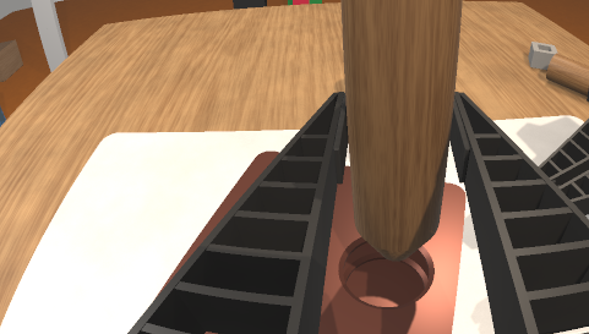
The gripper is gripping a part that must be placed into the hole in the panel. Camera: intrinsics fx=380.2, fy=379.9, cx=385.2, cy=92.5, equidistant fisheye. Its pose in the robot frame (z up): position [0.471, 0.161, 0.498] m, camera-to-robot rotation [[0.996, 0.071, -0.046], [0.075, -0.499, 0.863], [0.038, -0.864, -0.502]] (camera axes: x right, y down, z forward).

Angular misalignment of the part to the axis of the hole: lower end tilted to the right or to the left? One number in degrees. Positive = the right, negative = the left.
+2
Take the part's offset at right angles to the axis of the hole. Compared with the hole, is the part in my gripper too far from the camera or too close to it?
It's too far from the camera.
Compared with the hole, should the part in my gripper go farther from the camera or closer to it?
It should go closer to the camera.
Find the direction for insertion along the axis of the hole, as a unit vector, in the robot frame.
[0.00, 0.00, -1.00]
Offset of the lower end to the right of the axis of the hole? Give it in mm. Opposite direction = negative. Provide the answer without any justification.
+3.1
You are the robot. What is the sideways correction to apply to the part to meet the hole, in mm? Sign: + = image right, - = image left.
-3.1 mm
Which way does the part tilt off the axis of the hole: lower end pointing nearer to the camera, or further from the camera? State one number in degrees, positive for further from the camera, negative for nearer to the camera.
-1
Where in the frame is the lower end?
[396, 248]
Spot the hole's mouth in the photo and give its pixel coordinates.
[386, 268]
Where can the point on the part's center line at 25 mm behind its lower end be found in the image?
[397, 205]
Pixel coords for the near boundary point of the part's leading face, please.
[395, 261]
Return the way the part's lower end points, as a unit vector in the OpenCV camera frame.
[0.00, 0.88, 0.48]
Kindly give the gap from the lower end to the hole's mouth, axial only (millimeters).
12.6
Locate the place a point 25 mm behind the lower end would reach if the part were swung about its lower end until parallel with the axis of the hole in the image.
[400, 207]
